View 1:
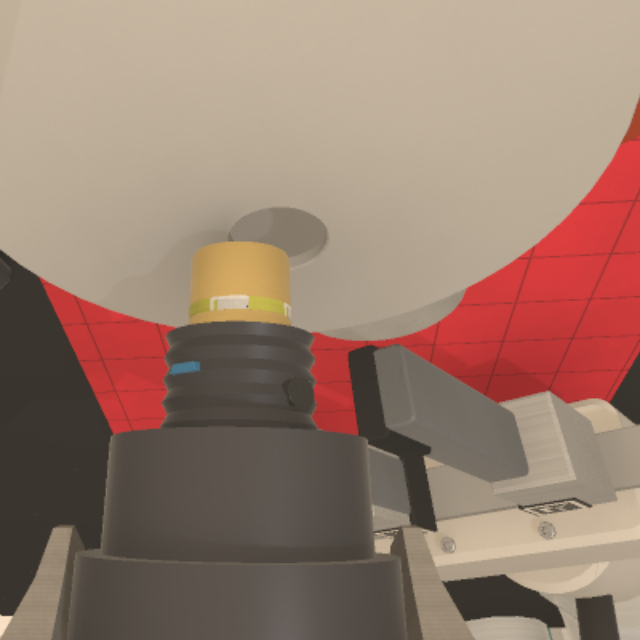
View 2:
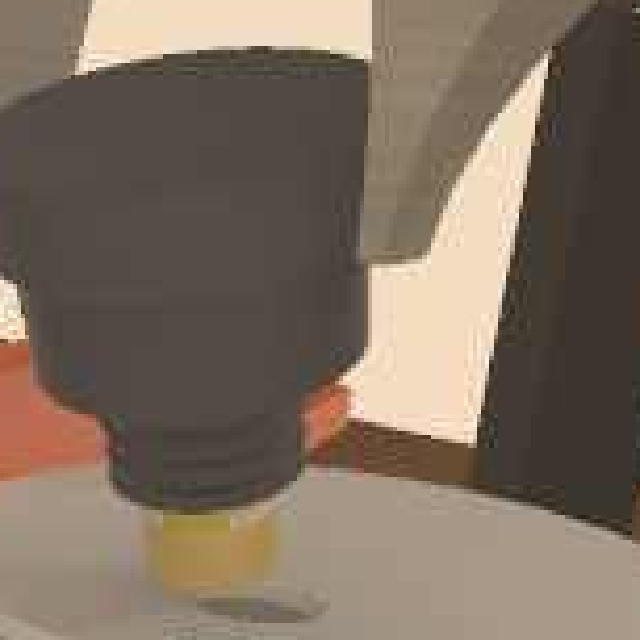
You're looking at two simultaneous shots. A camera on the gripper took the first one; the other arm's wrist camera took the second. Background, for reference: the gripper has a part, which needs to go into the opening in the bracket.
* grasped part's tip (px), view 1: (240, 257)
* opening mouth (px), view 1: (278, 240)
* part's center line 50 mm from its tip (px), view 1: (237, 592)
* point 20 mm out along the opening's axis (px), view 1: (283, 339)
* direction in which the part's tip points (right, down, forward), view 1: [0.01, -0.89, 0.45]
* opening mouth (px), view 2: (254, 599)
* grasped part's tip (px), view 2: (214, 557)
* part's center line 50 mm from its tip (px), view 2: (184, 173)
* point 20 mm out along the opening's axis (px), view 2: (276, 445)
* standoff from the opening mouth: 3.9 mm
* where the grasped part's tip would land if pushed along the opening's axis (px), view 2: (210, 586)
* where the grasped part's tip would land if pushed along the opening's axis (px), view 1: (240, 239)
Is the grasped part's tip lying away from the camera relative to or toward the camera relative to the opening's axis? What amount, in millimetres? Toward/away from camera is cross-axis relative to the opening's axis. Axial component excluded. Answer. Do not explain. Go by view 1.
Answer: toward, 0.6 mm
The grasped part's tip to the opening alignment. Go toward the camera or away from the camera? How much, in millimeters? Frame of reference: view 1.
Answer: away, 0.6 mm
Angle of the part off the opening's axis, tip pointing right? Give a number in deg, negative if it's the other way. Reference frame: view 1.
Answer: 1.4
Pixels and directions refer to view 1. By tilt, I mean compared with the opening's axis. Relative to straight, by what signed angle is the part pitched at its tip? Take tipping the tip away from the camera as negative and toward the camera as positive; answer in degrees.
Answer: +19.1°
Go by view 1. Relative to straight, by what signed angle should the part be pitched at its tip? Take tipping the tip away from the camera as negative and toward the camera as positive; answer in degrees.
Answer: -19.1°
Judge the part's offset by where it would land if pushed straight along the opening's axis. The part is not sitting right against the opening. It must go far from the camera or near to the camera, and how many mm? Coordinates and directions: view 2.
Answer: Near to the camera, by 3.5 mm.
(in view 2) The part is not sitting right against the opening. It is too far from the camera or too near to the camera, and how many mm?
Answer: Too far from the camera, by 3.5 mm.
